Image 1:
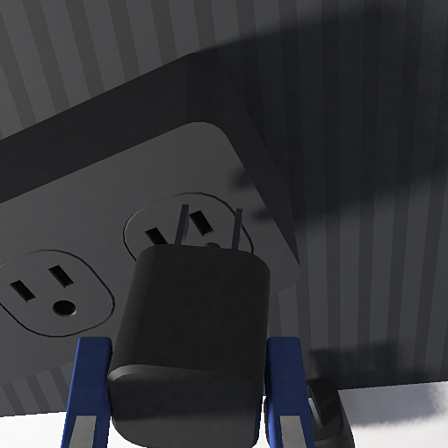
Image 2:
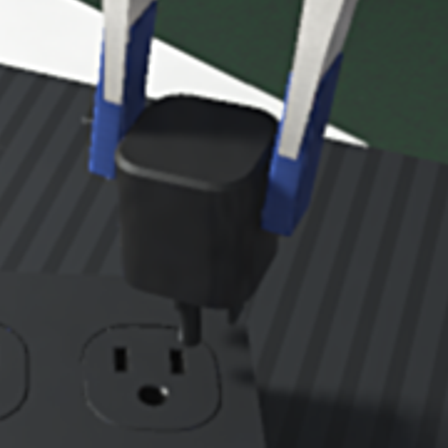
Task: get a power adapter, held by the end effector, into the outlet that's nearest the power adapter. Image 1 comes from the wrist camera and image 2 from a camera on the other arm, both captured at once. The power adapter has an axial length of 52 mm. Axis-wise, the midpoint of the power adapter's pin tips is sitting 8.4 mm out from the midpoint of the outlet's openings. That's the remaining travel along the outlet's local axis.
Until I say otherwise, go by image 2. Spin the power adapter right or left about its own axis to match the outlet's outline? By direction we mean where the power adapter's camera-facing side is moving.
right
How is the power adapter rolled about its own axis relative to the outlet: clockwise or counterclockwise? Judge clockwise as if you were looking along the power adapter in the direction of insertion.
clockwise
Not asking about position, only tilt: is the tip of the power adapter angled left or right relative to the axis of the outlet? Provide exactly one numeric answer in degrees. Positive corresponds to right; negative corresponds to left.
8
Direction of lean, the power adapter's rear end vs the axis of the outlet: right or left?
left
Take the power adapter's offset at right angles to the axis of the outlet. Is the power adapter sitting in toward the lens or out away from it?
out
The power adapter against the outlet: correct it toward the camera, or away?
toward the camera
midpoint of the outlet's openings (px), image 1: (189, 245)
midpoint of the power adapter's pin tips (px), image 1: (212, 230)
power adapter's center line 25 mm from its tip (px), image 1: (199, 310)
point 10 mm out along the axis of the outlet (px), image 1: (188, 271)
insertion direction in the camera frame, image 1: [0.00, -0.65, 0.76]
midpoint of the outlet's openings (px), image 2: (151, 376)
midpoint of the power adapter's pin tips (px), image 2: (200, 324)
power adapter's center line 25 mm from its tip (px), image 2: (199, 238)
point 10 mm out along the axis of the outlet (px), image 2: (155, 344)
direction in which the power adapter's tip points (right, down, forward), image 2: [0.12, 0.72, 0.68]
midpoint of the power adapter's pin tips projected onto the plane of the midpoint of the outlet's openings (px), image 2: (196, 351)
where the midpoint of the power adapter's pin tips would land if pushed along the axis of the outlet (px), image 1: (211, 208)
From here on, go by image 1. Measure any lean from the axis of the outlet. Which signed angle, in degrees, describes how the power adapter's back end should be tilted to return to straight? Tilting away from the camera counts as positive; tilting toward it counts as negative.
-3°
